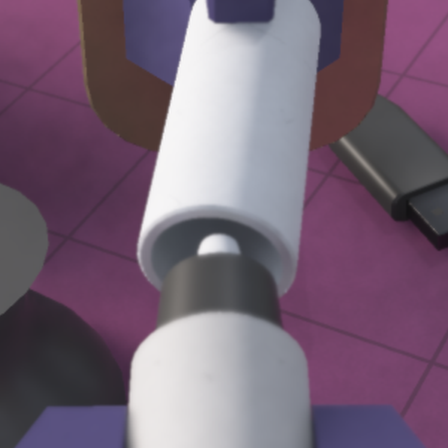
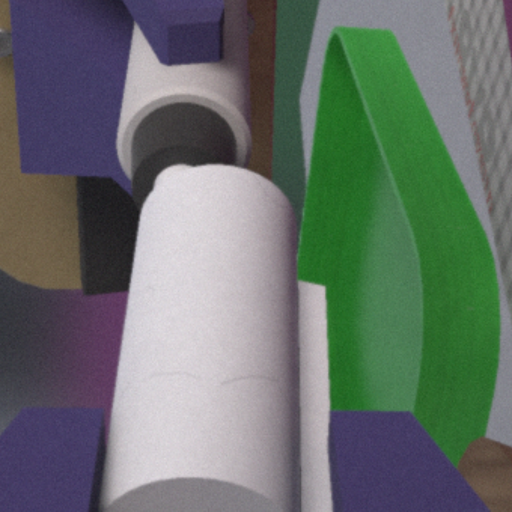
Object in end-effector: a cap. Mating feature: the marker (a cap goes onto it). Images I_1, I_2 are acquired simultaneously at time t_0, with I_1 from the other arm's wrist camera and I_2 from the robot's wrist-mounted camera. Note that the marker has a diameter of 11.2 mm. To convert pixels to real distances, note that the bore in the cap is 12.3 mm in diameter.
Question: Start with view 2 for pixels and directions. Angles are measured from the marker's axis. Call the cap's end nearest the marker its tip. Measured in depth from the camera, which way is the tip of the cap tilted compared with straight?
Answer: Toward the camera
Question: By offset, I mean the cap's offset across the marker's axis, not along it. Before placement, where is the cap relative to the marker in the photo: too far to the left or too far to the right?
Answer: It's too far to the right.
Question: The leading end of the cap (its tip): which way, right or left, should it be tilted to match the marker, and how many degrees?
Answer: Left, 2°
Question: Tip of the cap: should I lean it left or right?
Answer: Left.
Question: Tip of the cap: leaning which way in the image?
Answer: Right
